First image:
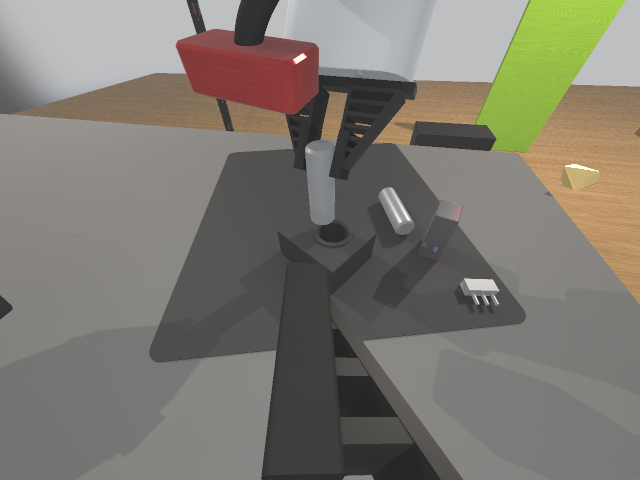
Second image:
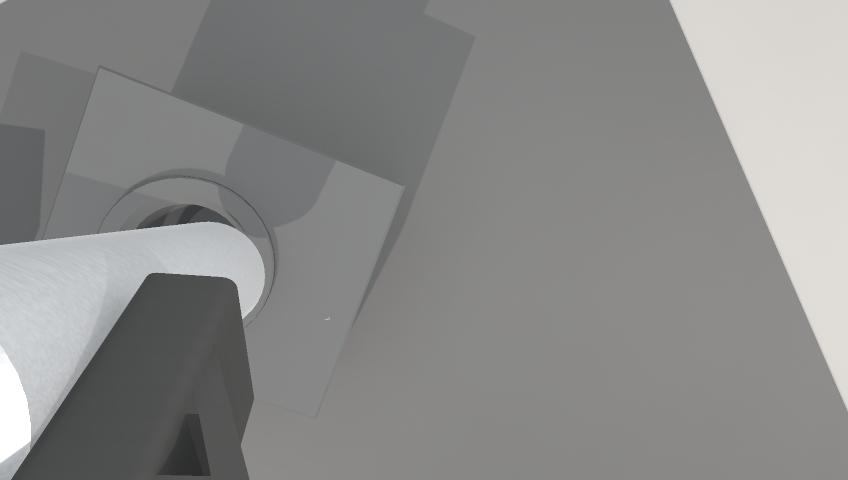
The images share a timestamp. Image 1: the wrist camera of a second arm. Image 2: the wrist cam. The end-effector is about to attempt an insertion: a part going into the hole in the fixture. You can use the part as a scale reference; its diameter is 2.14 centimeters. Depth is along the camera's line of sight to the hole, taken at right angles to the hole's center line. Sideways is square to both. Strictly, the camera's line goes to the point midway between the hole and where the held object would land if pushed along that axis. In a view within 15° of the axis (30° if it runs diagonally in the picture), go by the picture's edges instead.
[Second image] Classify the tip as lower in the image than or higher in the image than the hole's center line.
Lower
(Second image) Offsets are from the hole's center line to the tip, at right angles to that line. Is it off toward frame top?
No
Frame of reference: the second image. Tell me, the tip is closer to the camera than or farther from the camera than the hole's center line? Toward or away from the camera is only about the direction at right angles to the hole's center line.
Closer
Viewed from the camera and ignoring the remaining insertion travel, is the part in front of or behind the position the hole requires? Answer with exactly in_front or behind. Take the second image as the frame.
in_front
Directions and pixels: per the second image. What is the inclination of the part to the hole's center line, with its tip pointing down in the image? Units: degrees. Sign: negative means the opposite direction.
+0.9
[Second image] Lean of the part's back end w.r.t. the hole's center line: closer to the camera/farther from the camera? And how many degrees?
0.9 degrees closer
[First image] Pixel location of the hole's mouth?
[332, 230]
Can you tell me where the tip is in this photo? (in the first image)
[322, 218]
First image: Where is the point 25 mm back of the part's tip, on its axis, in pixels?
[321, 196]
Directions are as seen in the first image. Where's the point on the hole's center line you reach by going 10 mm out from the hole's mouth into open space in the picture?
[332, 222]
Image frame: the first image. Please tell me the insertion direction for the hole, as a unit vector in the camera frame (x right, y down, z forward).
[0.02, 0.70, 0.72]
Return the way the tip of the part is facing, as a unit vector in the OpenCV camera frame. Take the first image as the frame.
[0.04, 0.68, 0.73]
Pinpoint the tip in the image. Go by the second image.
[213, 274]
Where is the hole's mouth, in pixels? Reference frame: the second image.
[184, 264]
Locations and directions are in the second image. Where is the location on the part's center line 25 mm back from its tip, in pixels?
[154, 299]
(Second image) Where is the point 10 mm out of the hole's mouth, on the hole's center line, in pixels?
[163, 271]
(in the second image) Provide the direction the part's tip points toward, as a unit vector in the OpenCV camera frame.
[-0.09, -0.08, 0.99]
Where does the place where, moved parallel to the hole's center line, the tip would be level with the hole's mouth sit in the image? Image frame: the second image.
[230, 265]
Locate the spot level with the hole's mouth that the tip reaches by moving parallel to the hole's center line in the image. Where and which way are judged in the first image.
[322, 227]
